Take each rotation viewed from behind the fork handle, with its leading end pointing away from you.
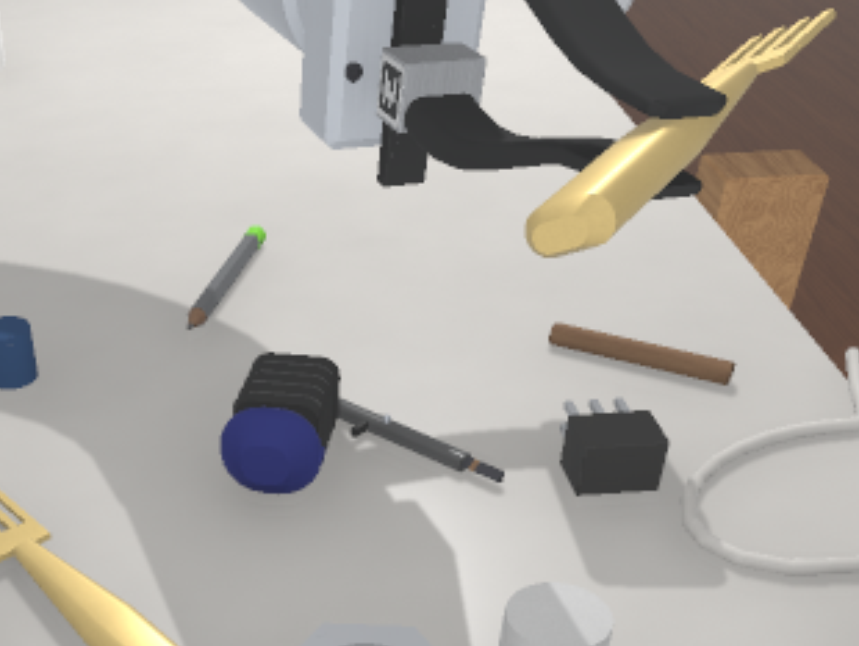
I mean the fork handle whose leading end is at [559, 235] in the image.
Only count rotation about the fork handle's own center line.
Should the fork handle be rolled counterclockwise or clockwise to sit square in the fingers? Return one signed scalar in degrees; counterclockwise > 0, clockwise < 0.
+29
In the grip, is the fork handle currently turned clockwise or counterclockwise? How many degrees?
clockwise, 29 deg
